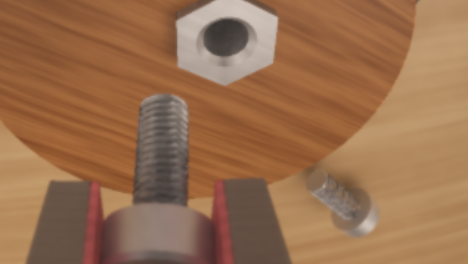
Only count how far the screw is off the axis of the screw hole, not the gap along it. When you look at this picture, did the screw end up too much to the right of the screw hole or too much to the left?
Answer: left
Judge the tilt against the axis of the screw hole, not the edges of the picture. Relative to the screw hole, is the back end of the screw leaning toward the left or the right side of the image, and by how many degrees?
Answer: Toward the left side, 3 degrees
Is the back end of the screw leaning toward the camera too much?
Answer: No
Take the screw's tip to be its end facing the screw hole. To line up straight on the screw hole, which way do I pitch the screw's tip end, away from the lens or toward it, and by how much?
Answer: Away from the lens, 6°
